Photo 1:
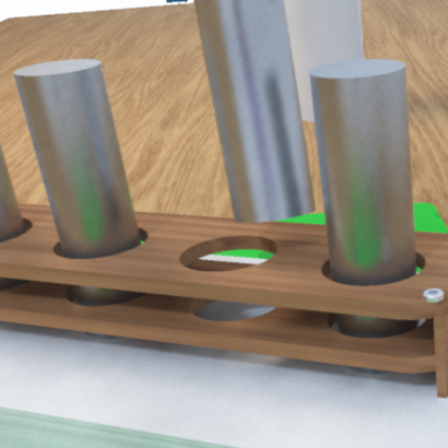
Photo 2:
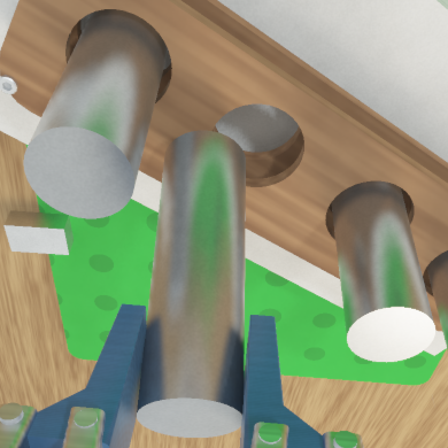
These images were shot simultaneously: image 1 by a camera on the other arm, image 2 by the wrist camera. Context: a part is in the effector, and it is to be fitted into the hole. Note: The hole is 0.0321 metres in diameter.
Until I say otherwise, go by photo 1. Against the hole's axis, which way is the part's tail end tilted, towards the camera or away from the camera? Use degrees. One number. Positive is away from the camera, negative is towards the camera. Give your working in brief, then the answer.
If it were straight, the part would be seen about 72° from end-on
It's seen about 82° from end-on
Its tail end leans 82 - 72 = 10° away from the camera, so its tip points towards the camera
So: 10
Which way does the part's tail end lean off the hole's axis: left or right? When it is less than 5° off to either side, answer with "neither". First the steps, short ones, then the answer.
Tip at (275, 214)
50 mm back along its center line: (246, 46)
If it were straight, that would be at (251, 47)
The difference has a component of 4.3 px left
At about 3.41 px/mm, that's 4.3 / 3.41 = 1.3 mm
Its tail end leans asin(1.3 / 50) = 1° that way, so its tip points right
So: neither
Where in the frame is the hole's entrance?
(229, 252)
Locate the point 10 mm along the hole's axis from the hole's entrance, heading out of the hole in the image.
(224, 223)
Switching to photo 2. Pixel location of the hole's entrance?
(256, 148)
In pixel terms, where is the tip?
(205, 162)
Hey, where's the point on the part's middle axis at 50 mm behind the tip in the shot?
(197, 291)
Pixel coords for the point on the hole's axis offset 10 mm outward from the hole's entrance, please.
(256, 165)
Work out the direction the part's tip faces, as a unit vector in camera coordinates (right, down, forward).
[0.02, -0.85, 0.52]
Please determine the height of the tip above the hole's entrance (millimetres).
11.0 mm
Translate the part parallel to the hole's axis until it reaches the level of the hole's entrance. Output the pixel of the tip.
(207, 143)
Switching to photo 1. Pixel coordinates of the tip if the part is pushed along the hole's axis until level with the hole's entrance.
(279, 247)
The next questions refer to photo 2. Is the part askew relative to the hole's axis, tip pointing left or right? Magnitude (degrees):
left, 2°
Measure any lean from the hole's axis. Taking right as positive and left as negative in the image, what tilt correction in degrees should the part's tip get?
2°
